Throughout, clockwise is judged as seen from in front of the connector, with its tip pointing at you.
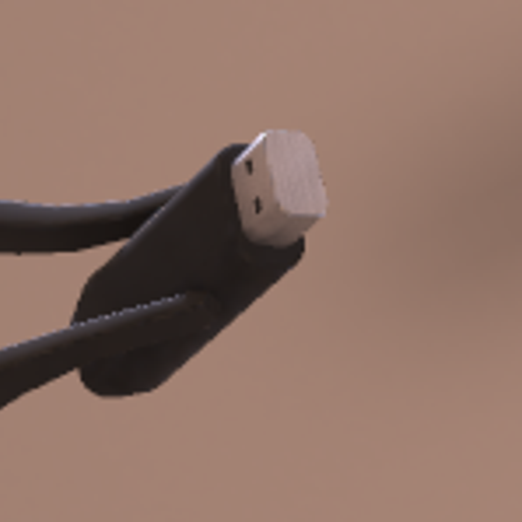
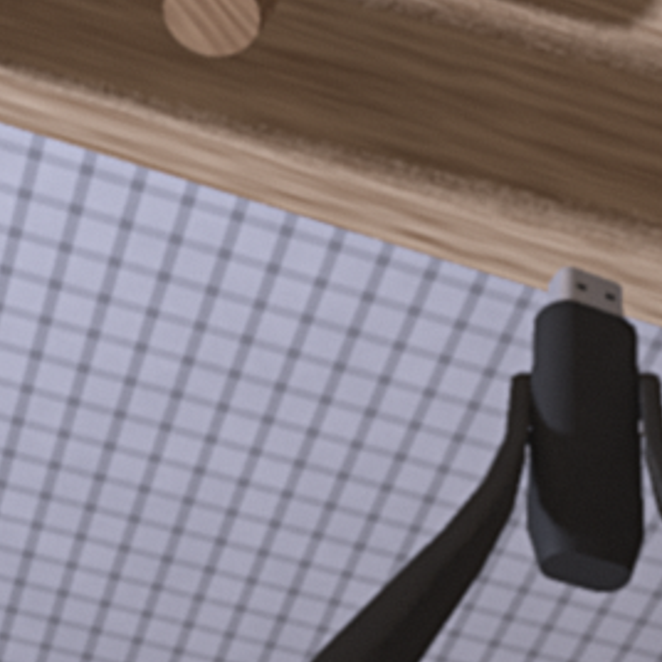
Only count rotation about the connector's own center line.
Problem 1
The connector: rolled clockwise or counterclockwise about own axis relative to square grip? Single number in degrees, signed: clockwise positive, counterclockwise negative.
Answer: -28
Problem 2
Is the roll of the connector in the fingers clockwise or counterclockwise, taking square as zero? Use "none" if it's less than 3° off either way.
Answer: Counterclockwise
